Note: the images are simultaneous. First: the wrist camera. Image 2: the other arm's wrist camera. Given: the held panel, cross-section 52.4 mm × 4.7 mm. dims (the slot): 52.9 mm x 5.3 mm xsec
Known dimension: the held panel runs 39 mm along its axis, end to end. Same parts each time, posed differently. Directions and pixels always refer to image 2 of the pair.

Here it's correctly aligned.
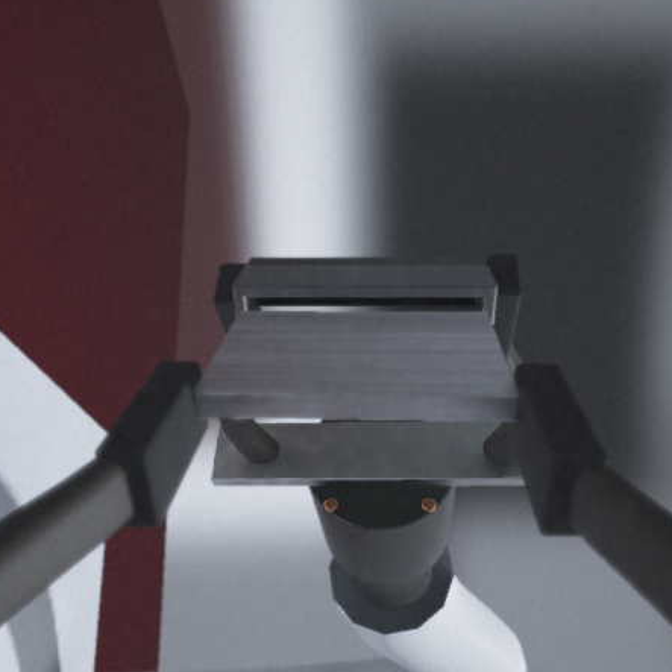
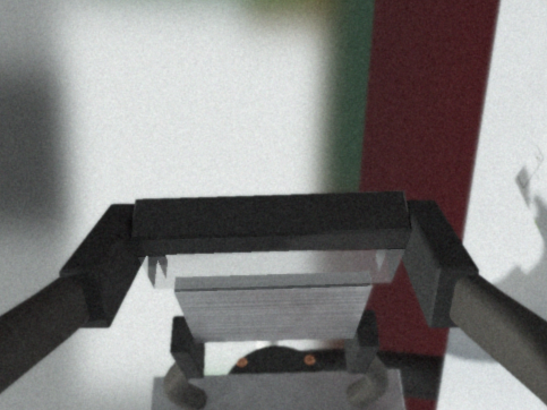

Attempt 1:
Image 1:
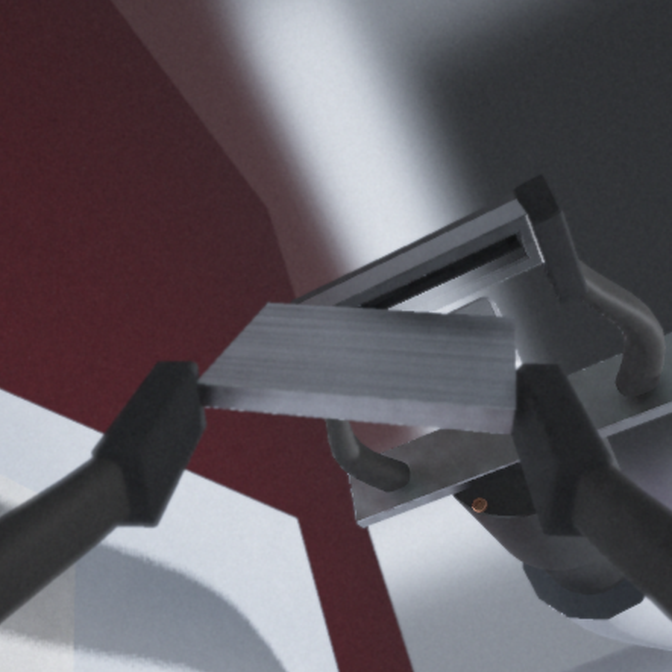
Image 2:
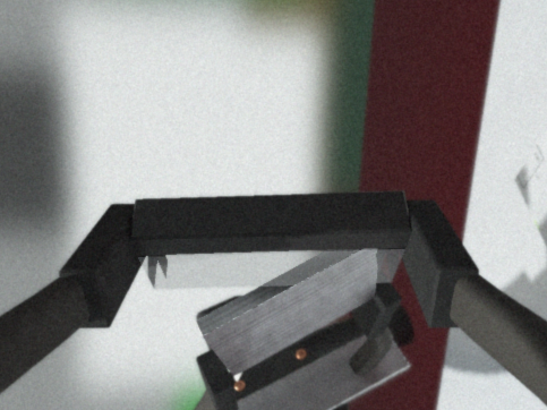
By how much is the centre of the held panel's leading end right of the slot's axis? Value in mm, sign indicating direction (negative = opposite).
+4
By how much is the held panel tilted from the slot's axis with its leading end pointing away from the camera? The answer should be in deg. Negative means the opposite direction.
-2
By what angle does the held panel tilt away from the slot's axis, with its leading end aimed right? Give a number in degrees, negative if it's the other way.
-7
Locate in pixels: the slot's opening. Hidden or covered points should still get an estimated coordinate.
[272, 267]
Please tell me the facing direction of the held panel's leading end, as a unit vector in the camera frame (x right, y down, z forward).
[-0.14, -0.48, -0.86]

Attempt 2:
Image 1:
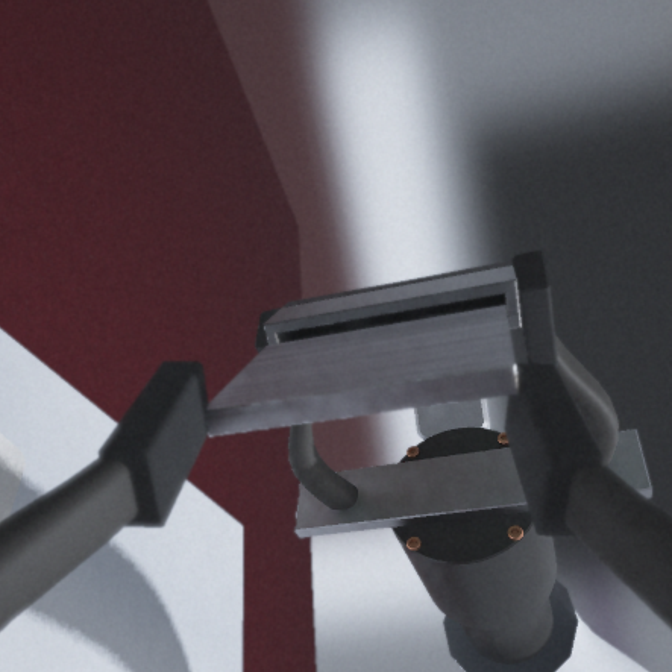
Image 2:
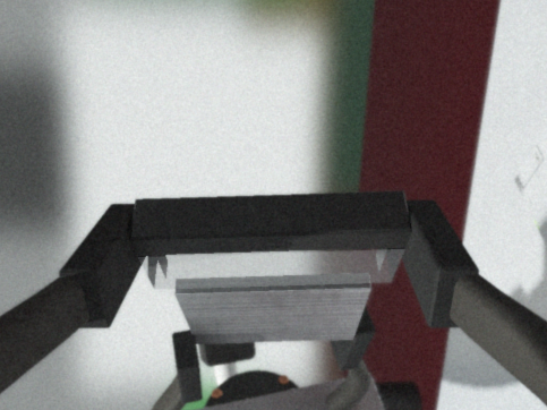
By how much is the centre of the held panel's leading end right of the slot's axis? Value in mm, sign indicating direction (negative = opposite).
0
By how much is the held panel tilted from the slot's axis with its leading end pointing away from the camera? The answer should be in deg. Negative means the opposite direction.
0
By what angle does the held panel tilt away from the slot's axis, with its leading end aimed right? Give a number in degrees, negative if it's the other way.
0
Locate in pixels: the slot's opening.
[272, 267]
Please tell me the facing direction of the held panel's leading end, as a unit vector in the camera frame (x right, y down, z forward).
[-0.02, -0.51, -0.86]
